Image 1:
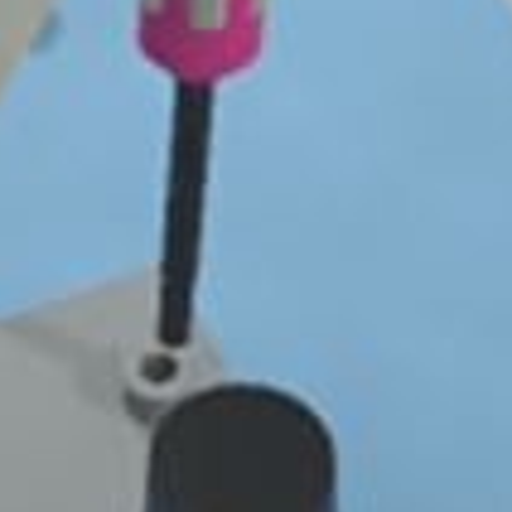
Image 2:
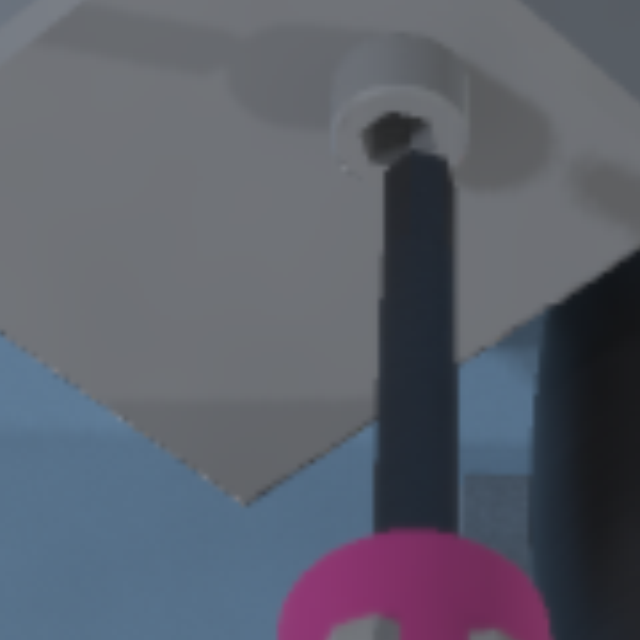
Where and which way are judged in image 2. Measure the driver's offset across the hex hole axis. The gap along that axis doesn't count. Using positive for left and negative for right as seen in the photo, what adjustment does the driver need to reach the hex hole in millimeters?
+1 mm
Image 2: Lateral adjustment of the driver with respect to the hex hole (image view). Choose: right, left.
Left
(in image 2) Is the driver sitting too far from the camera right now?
No
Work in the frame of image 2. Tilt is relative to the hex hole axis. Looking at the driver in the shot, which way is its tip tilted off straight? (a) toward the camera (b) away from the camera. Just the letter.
b
